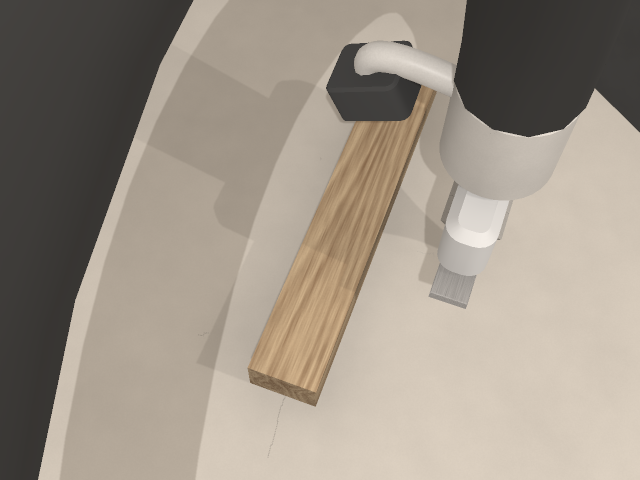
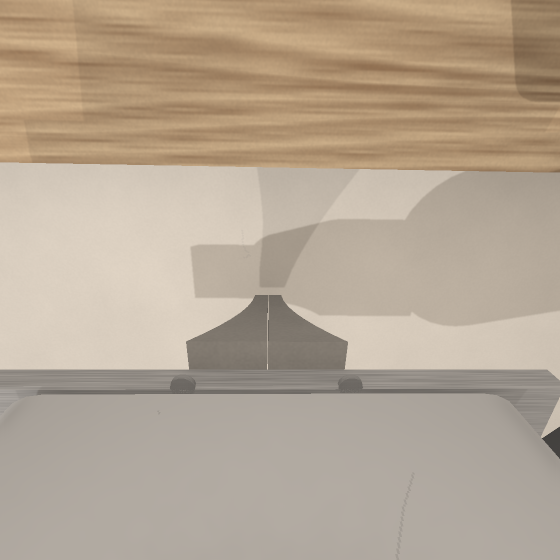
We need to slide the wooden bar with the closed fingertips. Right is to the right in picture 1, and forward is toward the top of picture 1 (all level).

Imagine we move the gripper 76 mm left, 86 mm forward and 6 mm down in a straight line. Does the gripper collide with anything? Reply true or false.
true
